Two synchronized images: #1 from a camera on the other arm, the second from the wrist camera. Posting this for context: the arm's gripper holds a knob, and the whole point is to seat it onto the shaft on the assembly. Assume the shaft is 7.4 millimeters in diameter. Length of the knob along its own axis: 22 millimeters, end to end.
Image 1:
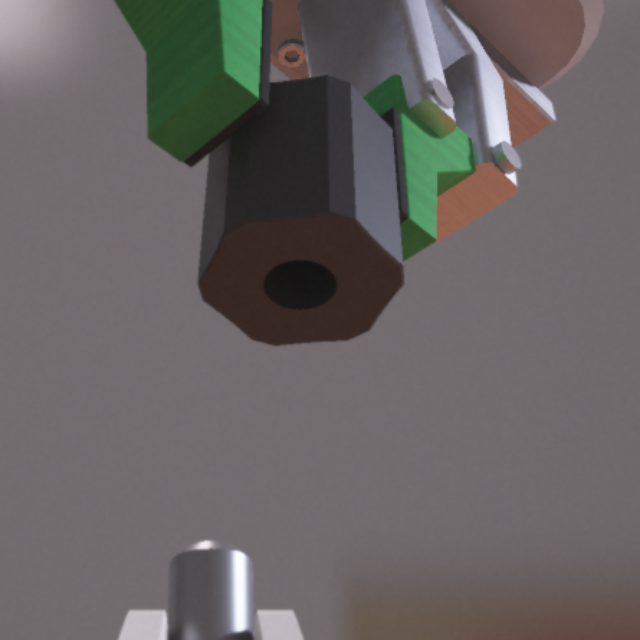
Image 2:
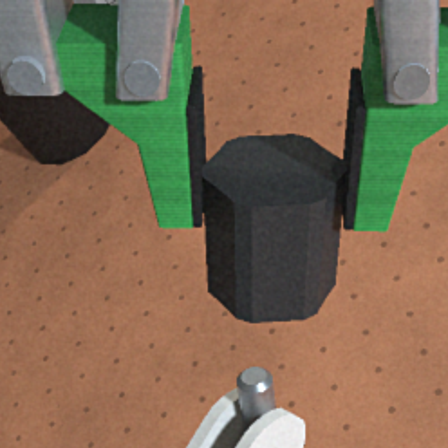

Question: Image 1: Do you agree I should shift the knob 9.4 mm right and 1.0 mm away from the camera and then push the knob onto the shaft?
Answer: No. That move goes the wrong way. Swing the knob's tail end 3 degrees left and 5 degrees towards the camera, pivoting on its leading end. Move the knob 9.4 mm left and 1.0 mm away from the camera. Then guide it straight on.
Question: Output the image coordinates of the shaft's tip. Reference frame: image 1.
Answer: [211, 552]
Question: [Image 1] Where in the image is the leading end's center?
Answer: [300, 285]
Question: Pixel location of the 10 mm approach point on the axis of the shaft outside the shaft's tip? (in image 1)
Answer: [211, 453]
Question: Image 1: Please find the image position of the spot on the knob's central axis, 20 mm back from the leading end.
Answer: [300, 158]
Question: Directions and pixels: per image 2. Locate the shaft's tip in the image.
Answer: [254, 375]
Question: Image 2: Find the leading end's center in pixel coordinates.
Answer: [271, 284]
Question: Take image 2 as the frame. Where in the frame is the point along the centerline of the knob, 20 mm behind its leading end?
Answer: [273, 178]
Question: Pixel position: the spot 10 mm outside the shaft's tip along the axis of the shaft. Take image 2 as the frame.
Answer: [249, 339]
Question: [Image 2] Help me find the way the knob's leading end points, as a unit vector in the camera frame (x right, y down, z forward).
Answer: [0.01, 0.67, 0.74]
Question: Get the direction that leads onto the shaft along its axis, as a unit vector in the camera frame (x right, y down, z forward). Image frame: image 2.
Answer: [0.11, 0.65, 0.75]
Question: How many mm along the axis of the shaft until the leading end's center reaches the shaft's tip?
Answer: 29.0 mm
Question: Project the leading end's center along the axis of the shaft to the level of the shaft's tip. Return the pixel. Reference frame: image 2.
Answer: [283, 401]
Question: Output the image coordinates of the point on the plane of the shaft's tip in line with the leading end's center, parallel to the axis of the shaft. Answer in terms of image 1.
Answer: [316, 546]
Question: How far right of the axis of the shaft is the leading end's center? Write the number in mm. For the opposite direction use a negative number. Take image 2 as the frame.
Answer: 5.1
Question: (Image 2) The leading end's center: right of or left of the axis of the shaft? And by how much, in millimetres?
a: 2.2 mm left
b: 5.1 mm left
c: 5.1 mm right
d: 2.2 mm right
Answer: c
